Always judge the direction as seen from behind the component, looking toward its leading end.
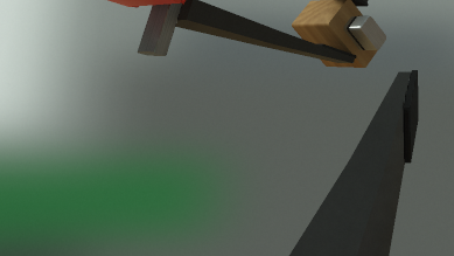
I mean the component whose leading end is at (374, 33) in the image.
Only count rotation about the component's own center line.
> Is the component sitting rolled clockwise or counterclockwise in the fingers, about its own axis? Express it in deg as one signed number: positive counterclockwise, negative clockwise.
+27
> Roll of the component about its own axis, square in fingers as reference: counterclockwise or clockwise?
counterclockwise
